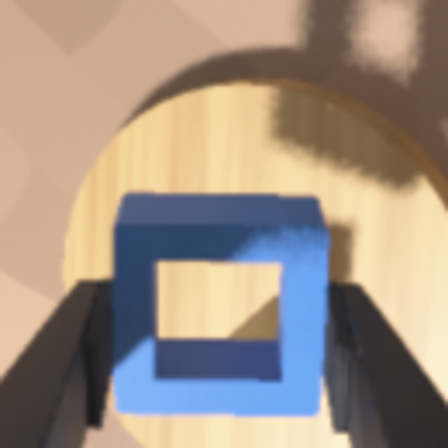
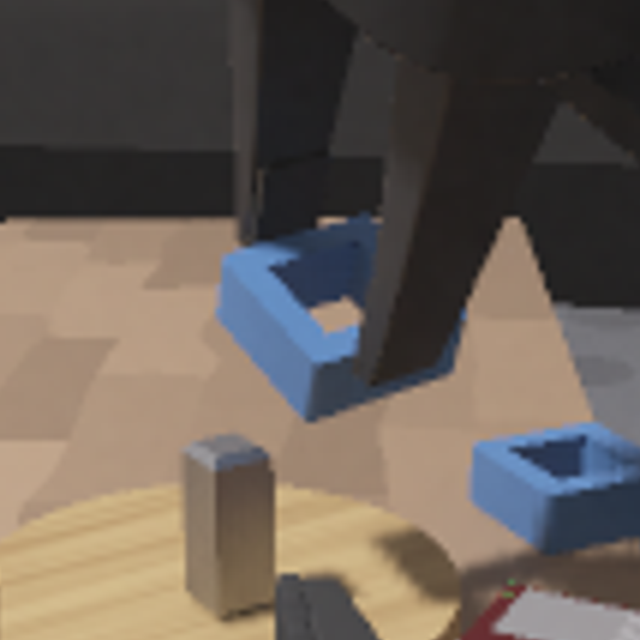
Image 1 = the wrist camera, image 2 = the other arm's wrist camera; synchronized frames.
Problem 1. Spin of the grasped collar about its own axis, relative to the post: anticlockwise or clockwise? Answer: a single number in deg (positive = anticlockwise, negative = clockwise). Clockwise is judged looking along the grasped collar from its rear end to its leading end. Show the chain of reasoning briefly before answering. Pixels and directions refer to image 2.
Across its leading end, its midline runs from (257, 368) to (404, 320)
Matched to the post, that would run from (256, 367) to (405, 322)
So it's rolled about 1° anticlockwise
Answer: 1
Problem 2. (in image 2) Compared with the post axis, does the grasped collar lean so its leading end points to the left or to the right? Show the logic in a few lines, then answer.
Leading end at (332, 344)
10 mm back along its center line: (341, 297)
If it were straight, that would be at (332, 286)
The difference has a component of 8.1 px to the right
At about 6.15 px/mm, that's 8.1 / 6.15 = 1.3 mm
Its rear end leans asin(1.3 / 10) = 7° that way, so its leading end points to the left
Answer: left
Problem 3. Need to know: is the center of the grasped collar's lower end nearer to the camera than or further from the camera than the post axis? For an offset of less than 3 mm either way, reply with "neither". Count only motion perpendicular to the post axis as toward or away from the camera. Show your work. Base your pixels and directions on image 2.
Image 2: leading end at (332, 344), post at (226, 443)
Image 1: leading end at (219, 284), post at (246, 382)
Let g be the gap along the axis, d the offset away from image 2's camera, and s the offset to the right in image 2
s ≈ 17.7 mm
In image 2 it looks 16.0 mm out along the axis: 0.93 g + 0.36 d - 0.01 s = 16.0
In image 1 it looks -13.1 mm across the axis (right is positive): -1.0 d - 0.09 s = -13.1
Solving: g = 12.9 mm, d = 11.5 mm
Answer: further
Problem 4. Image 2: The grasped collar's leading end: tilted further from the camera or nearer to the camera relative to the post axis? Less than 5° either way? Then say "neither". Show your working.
If it were straight, the grasped collar would be seen about 72° from end-on
It's seen about 50° from end-on
Its rear end leans 72 - 50 = 22° nearer to the camera, so its leading end points further from the camera
Answer: further
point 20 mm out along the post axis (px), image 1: (196, 434)
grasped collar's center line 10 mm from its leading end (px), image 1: (218, 314)
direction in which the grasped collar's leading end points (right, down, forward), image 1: [0.02, -0.29, 0.96]
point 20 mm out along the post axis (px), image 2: (223, 326)
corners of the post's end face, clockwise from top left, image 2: (194, 441), (234, 432), (259, 446), (217, 456)
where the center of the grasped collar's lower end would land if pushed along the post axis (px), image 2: (333, 417)
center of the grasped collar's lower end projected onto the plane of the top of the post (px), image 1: (251, 260)
